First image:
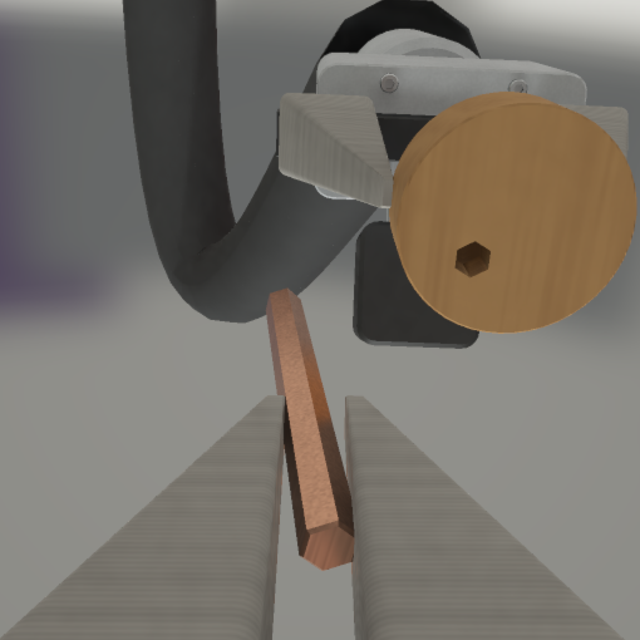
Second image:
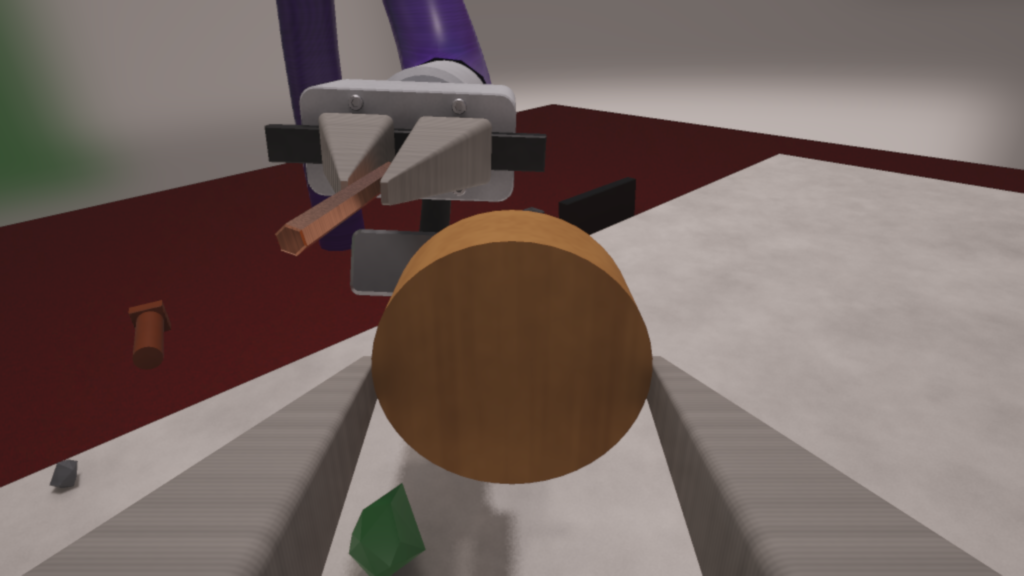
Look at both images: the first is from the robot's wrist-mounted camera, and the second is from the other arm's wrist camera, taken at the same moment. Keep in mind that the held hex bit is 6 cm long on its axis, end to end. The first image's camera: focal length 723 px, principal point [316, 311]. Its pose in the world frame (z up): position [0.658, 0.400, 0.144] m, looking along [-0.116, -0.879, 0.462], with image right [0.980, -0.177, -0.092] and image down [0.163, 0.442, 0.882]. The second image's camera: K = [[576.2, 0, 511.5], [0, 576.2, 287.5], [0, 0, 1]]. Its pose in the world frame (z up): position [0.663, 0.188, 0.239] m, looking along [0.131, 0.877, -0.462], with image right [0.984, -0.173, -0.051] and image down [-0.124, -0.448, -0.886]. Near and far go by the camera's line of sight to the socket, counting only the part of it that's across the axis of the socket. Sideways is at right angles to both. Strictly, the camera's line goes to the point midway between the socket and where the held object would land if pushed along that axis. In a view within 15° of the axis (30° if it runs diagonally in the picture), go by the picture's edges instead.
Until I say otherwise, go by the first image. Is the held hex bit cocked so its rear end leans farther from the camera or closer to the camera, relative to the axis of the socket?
Farther

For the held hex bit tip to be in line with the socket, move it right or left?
Right

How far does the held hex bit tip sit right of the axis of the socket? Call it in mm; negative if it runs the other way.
-34.0

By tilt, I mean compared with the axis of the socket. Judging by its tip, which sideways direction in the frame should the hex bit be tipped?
Right

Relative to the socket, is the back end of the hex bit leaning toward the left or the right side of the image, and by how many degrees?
Toward the right side, 6.6 degrees

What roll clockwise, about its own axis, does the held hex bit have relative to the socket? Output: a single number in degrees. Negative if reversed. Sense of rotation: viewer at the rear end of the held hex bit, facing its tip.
11.6

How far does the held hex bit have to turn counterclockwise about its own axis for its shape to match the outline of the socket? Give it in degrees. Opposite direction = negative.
11.6
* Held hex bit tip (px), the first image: [283, 303]
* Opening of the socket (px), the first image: [472, 259]
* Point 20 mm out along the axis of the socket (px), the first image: [498, 302]
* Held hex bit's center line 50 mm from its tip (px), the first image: [318, 483]
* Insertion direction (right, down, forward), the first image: [0.00, -0.40, 0.92]
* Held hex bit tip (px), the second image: [290, 240]
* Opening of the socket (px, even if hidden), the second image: [471, 292]
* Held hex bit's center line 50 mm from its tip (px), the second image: [380, 180]
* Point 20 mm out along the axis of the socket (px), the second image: [478, 252]
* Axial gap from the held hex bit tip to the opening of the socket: 9.6 mm
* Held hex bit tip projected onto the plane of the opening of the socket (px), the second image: [270, 258]
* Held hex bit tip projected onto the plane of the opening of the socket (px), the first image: [285, 283]
